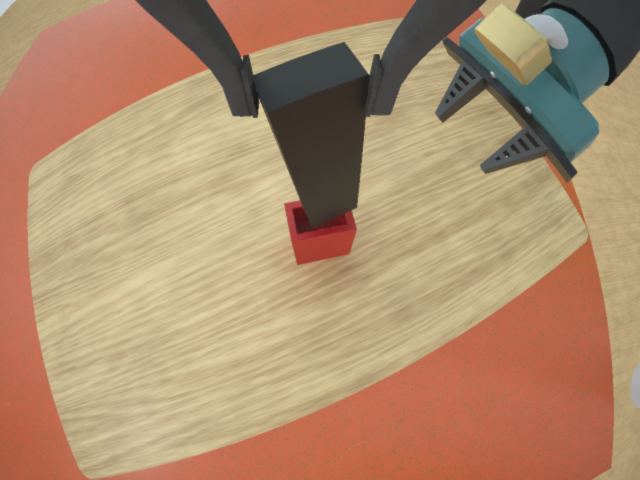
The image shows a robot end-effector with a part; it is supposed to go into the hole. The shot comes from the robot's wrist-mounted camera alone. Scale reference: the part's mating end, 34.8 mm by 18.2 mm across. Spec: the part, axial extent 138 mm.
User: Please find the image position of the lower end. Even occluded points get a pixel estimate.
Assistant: (329, 206)
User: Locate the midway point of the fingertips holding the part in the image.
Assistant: (311, 108)
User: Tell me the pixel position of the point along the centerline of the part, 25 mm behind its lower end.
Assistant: (327, 194)
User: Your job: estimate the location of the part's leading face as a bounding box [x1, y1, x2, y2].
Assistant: [302, 186, 357, 228]
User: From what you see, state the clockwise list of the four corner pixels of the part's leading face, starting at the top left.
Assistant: (302, 205), (346, 186), (357, 208), (312, 228)
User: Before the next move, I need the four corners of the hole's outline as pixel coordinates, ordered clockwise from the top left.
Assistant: (292, 208), (341, 198), (347, 223), (297, 233)
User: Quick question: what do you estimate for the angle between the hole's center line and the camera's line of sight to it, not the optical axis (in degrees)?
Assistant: 24°
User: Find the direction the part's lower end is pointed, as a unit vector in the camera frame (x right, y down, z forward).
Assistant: [0.07, 0.21, 0.97]
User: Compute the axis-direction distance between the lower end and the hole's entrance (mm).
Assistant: 9.9 mm
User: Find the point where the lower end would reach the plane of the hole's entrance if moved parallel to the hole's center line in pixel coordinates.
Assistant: (329, 212)
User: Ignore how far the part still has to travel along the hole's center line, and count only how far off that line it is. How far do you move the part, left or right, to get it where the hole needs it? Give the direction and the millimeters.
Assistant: 6.8 mm left
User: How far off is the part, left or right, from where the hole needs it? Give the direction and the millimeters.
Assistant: 6.8 mm right
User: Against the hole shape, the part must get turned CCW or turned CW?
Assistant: CW
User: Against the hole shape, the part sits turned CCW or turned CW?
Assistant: CCW
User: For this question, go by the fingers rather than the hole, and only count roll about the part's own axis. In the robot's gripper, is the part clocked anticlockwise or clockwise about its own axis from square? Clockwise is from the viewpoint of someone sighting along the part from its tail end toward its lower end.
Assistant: anticlockwise
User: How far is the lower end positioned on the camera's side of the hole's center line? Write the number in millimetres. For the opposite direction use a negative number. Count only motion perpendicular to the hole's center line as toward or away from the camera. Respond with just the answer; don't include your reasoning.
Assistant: -2.8
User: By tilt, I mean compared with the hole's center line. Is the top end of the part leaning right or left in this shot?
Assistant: Left.
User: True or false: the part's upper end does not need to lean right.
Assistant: false
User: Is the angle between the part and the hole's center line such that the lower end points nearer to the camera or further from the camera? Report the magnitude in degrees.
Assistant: further, 7°
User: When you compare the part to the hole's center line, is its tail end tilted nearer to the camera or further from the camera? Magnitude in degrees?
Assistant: nearer, 7°
